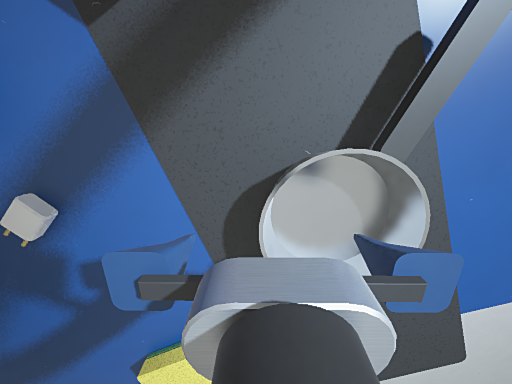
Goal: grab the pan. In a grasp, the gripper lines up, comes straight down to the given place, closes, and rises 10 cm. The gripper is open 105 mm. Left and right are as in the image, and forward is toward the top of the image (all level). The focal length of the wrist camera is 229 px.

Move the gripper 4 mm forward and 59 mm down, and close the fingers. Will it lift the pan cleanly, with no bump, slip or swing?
No.

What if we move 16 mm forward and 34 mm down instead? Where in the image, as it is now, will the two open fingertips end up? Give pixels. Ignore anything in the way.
[204, 195] and [339, 195]

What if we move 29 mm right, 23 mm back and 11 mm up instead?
[238, 276] and [400, 277]
